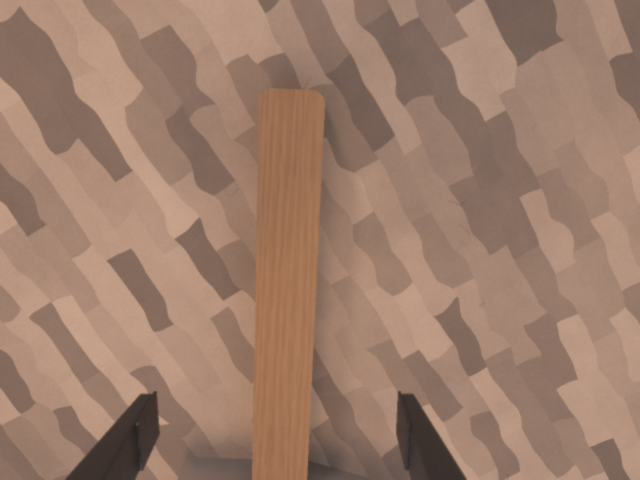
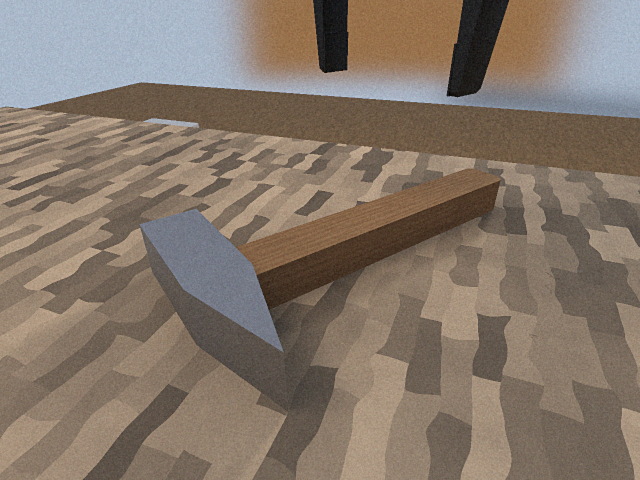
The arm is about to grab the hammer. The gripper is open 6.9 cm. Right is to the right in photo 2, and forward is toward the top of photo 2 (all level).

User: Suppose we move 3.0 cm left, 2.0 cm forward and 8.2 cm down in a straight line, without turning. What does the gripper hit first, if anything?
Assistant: The hammer
